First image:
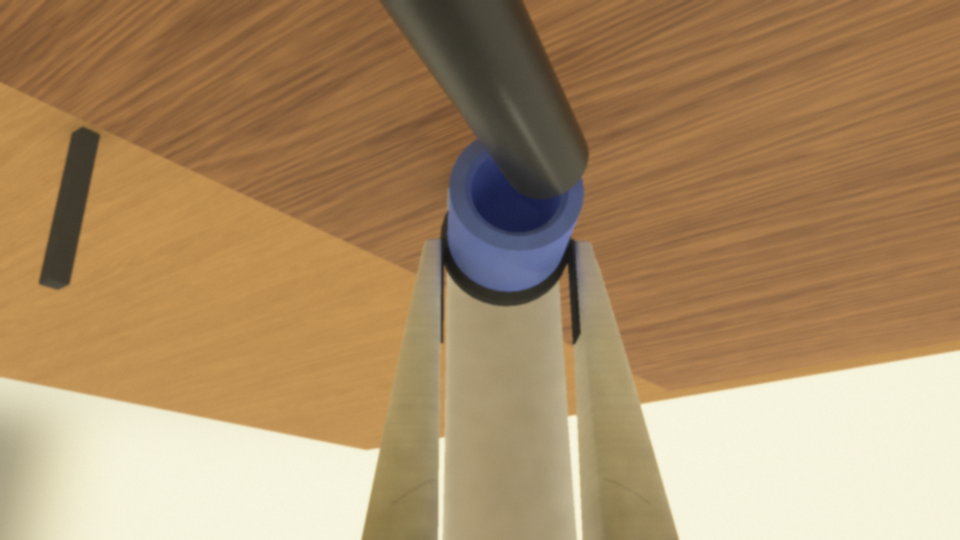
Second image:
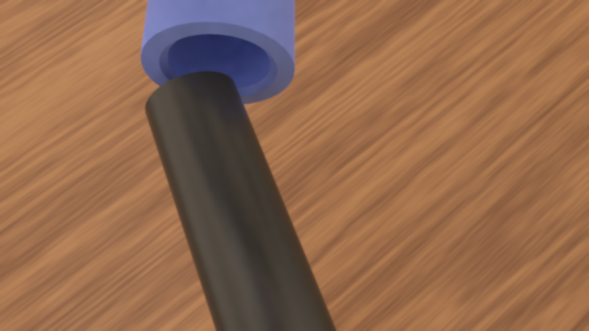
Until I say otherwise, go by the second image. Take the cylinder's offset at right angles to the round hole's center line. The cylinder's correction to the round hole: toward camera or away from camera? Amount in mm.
Toward camera, 5 mm.

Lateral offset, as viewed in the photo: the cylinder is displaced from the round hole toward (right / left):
Left

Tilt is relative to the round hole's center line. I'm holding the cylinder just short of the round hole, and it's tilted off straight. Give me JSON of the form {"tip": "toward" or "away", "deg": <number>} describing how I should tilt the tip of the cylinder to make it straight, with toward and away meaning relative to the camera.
{"tip": "toward", "deg": 5}

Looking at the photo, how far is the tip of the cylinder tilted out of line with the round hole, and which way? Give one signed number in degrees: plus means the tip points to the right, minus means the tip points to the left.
-21°
